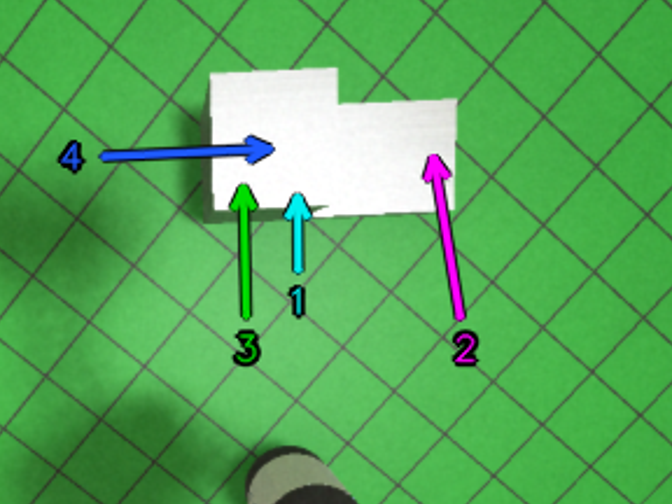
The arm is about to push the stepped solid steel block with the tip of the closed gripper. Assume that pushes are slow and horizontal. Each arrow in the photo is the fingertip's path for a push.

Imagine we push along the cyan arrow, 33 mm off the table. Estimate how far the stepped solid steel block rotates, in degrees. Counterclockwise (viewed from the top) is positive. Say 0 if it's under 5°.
0
